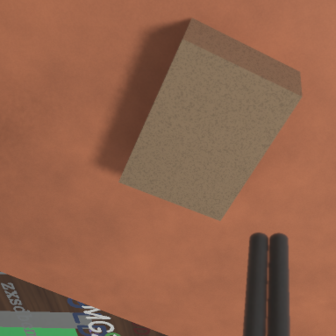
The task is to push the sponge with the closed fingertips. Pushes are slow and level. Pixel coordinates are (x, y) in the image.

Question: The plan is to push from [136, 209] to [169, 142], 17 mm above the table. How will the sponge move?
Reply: It slides, and turns clockwise by about 10° (seen from above).

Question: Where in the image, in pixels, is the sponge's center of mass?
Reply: [207, 128]
